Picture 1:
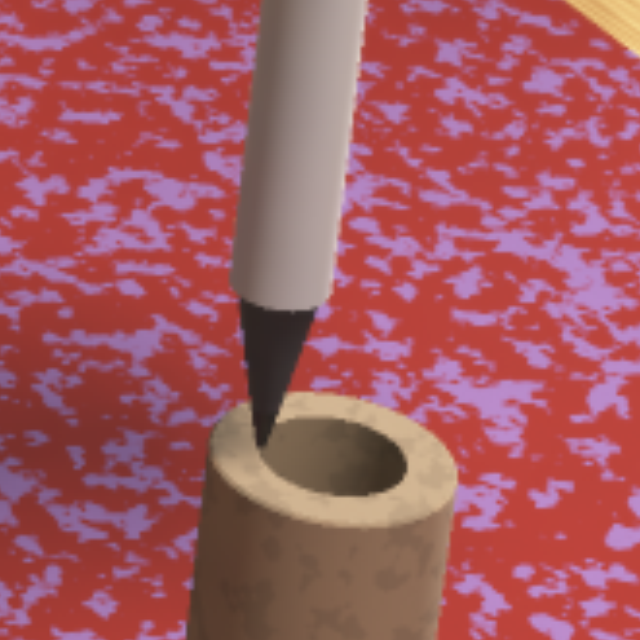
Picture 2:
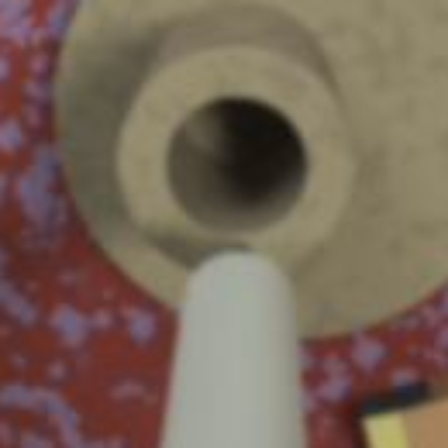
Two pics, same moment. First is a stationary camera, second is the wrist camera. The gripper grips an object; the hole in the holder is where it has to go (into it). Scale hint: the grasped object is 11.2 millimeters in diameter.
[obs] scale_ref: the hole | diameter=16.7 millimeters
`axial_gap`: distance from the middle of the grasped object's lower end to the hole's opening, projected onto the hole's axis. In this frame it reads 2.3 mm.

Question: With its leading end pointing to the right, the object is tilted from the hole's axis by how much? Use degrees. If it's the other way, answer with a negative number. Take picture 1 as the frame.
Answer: 0
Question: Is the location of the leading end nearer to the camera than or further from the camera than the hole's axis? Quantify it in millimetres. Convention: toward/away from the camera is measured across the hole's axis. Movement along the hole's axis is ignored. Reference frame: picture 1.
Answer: Nearer, 4.3 mm
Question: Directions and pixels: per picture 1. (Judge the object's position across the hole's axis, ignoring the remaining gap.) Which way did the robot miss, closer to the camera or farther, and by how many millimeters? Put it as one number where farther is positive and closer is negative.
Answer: -4.3 mm
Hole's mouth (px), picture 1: (332,455)
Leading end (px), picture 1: (260,445)
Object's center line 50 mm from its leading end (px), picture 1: (309,37)
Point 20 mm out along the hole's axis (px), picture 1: (352,297)
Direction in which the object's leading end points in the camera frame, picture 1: [-0.07, 0.95, 0.30]
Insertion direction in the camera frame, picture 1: [-0.07, 0.95, 0.30]
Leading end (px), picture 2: (240,247)
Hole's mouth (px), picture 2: (236,166)
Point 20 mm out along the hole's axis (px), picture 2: (234,212)
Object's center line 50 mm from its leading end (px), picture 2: (234,428)
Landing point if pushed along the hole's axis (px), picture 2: (240,241)
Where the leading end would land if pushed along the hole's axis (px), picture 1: (258,464)
